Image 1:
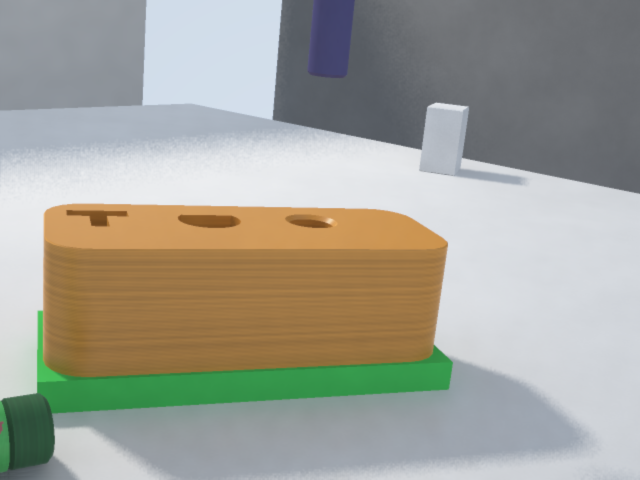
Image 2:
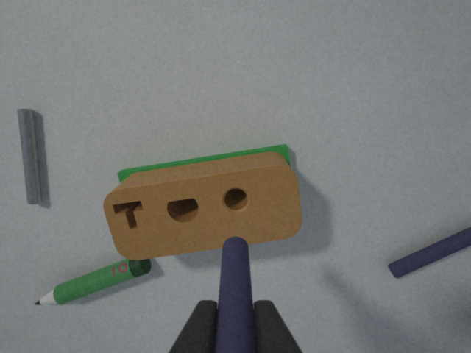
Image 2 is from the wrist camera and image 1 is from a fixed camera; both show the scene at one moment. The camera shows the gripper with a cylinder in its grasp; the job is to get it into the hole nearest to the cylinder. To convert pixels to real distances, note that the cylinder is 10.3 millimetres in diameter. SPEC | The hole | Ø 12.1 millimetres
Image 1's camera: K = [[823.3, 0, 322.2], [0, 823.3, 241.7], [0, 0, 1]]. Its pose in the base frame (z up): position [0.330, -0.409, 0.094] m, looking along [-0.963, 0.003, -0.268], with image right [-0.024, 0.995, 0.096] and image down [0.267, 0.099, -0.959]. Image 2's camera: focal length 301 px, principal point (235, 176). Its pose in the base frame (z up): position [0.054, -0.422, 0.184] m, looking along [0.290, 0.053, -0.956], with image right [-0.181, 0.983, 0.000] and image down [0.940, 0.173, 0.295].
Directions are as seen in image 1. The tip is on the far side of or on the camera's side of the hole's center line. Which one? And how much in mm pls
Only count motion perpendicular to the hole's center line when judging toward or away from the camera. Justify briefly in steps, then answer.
Image 1: tip at (326, 76), hole at (311, 221)
Image 2: tip at (235, 247), hole at (236, 200)
Let g be the gap along the axis, d the offset away from image 1's camera, and s the offset to the right in image 1
s ≈ 0.4 mm
In image 1 it looks 37.3 mm out along the axis: 0.97 g + 0.24 d = 37.3
In image 2 it looks 18.5 mm out along the axis: 0.37 g - 0.92 d + 0.16 s = 18.5
Solving: g = 39.5 mm, d = -4.2 mm
So: Camera's side, 4.2 mm
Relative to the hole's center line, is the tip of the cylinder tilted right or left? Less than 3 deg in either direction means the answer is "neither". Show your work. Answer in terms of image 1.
Tip at (326, 76)
10 mm back along its center line: (330, 36)
If it were straight, that would be at (330, 36)
The difference has a component of 0.0 px left
At about 3.96 px/mm, that's 0.0 / 3.96 = 0.0 mm
Its tail end leans asin(0.0 / 10) = 0° that way
So: neither
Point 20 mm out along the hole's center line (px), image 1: (318, 148)
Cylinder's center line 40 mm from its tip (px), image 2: (235, 324)
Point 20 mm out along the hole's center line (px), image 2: (236, 216)
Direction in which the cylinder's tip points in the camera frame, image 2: [0.00, -0.29, 0.96]
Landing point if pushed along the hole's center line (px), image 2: (235, 207)
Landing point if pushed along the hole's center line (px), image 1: (312, 224)
